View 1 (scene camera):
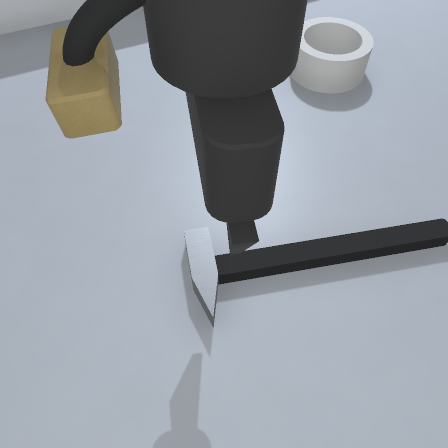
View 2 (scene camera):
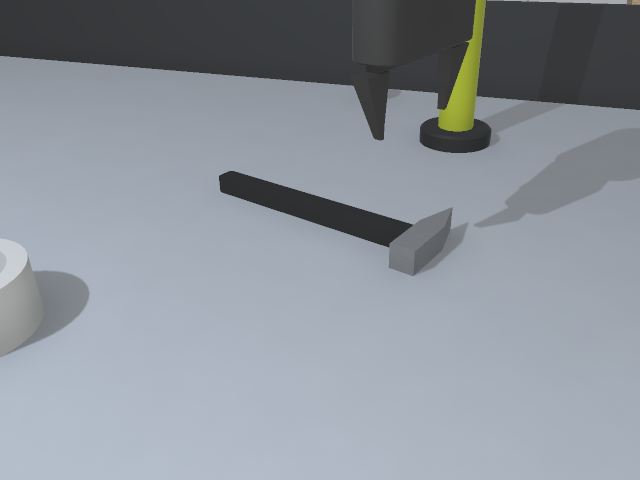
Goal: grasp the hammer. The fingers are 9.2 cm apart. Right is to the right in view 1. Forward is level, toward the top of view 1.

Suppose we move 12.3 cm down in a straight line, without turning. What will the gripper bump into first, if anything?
The table
